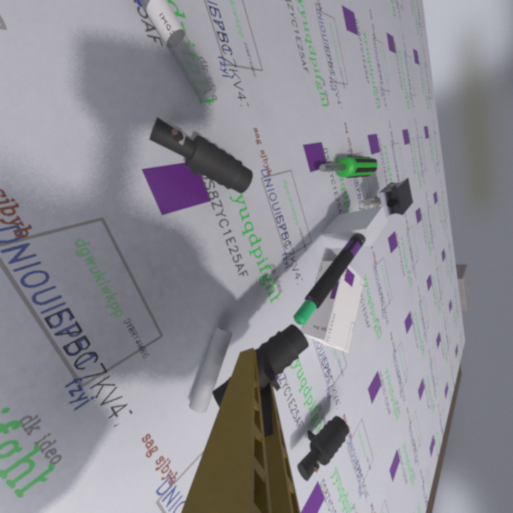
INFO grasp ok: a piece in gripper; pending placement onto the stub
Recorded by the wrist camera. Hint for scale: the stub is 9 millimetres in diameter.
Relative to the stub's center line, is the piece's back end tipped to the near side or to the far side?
far side
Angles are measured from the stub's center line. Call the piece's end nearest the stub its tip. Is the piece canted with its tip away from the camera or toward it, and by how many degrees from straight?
Tip toward the camera, 7°
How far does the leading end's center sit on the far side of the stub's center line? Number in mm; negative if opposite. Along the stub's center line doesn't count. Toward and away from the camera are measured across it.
-1.5
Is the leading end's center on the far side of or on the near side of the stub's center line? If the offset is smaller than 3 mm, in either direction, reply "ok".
ok
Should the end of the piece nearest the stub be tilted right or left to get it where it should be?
left
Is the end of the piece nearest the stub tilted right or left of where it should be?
right
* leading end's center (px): [299, 335]
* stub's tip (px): [297, 321]
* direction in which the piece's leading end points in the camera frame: [0.81, -0.48, 0.33]
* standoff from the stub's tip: 7.3 mm
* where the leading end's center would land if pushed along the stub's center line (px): [305, 326]
